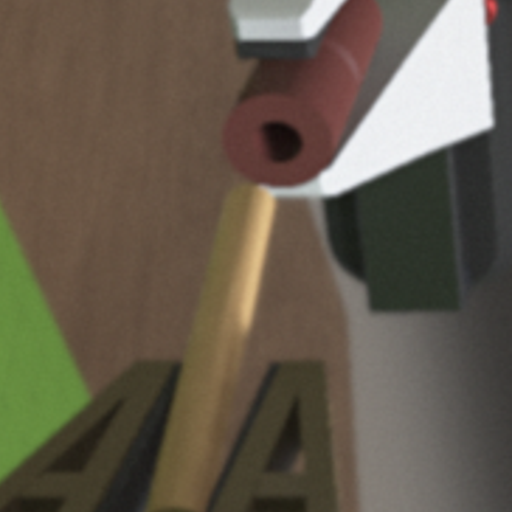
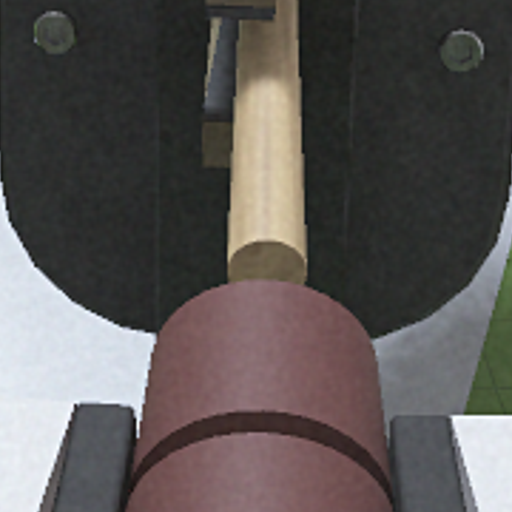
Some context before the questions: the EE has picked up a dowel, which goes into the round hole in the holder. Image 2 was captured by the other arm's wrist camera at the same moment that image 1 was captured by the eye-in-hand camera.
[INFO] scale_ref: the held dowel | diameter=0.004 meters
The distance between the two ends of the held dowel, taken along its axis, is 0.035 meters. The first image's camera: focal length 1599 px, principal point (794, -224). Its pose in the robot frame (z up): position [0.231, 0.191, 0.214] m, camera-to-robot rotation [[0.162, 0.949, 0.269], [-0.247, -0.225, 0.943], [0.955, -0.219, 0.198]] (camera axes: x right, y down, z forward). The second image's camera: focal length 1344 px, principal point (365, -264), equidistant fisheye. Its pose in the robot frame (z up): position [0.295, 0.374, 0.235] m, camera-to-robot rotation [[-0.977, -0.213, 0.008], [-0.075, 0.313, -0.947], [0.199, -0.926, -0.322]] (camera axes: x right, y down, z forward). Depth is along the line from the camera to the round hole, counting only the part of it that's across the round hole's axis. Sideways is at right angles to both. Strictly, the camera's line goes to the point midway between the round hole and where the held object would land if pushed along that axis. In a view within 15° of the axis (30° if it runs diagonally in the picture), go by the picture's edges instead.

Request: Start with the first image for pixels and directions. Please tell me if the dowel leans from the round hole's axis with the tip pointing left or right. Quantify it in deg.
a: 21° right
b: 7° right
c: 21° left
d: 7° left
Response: d

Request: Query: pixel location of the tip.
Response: (249, 204)

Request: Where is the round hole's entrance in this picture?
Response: (278, 142)

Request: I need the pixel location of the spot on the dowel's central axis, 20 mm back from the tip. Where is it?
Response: (211, 368)

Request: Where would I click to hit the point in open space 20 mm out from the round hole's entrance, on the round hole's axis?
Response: (213, 284)

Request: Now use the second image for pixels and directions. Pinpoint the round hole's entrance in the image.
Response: (264, 375)

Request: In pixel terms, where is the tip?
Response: (267, 271)

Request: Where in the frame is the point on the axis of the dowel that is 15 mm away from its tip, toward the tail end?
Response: (267, 122)

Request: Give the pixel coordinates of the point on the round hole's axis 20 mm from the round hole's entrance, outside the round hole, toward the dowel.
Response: (269, 181)

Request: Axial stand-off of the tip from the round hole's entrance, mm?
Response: 9.5 mm

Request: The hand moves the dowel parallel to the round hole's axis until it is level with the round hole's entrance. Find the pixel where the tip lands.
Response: (264, 375)

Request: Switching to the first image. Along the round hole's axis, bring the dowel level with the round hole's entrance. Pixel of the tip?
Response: (278, 142)
